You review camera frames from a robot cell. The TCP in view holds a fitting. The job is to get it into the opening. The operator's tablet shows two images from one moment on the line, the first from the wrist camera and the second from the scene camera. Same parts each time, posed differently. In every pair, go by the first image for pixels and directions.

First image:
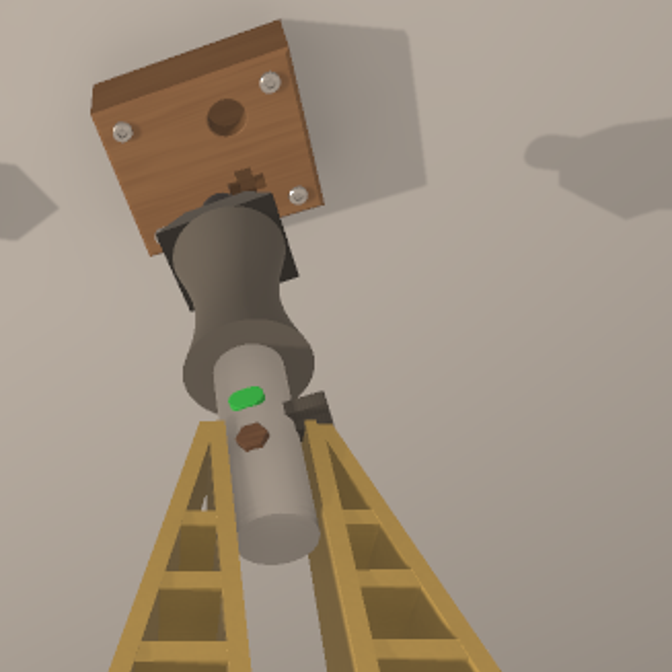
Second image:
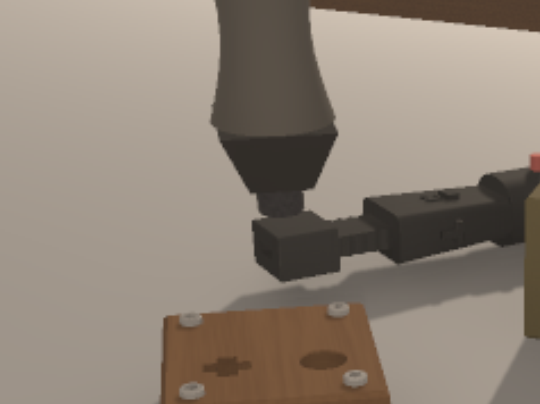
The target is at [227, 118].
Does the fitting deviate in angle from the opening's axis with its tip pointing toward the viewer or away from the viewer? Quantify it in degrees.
0°

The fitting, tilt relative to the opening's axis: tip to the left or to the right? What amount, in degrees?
1° left

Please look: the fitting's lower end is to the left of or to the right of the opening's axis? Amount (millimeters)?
3.9 mm left
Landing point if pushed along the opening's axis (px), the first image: [213, 146]

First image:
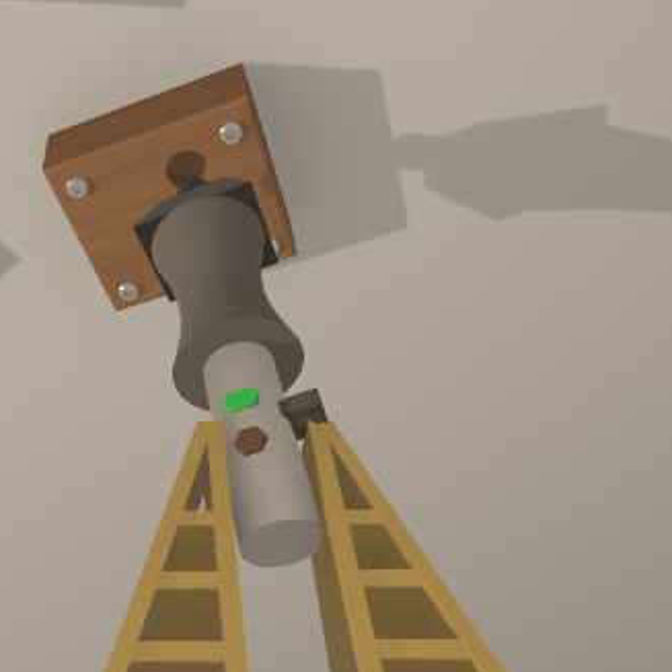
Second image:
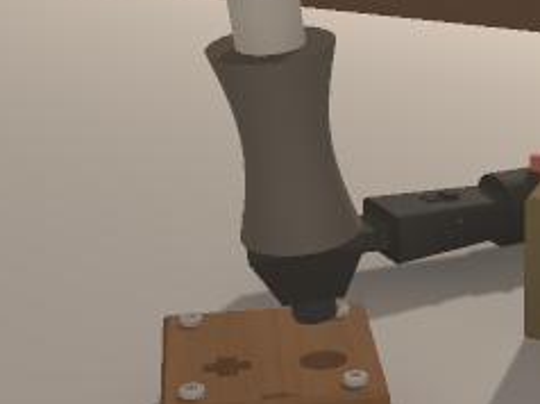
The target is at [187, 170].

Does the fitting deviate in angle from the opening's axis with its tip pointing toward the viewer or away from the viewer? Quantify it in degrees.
4° toward

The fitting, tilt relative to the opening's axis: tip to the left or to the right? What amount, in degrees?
5° left

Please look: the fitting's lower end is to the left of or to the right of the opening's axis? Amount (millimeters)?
1.2 mm right
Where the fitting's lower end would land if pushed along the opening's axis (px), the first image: [193, 172]
